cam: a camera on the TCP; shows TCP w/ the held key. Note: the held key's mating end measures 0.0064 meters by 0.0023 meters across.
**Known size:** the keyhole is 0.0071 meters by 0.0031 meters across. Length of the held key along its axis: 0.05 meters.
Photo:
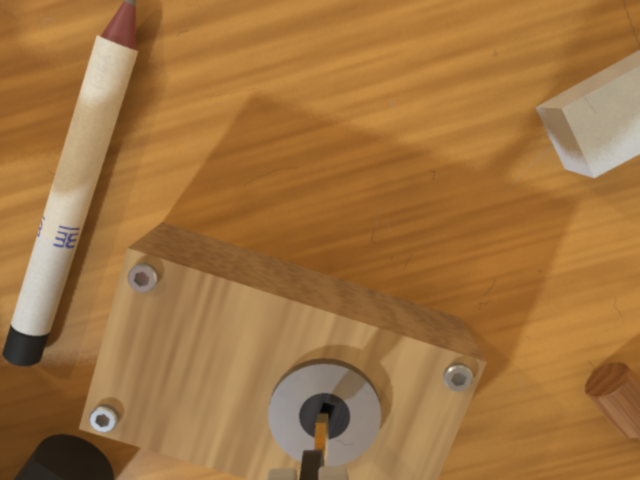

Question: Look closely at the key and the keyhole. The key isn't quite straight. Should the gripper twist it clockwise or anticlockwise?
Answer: clockwise
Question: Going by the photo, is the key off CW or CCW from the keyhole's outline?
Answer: It's off 22° CCW.
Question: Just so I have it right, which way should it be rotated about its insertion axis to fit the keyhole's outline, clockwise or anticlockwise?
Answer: Clockwise
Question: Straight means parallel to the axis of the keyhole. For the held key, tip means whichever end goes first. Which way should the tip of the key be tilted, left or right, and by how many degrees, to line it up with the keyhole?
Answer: Left, 2 degrees
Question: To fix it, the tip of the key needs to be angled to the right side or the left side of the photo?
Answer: It needs to be angled to the left side.
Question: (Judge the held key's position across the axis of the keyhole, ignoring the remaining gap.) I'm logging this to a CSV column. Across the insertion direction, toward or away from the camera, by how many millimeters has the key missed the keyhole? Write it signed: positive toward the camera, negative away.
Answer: 1.5
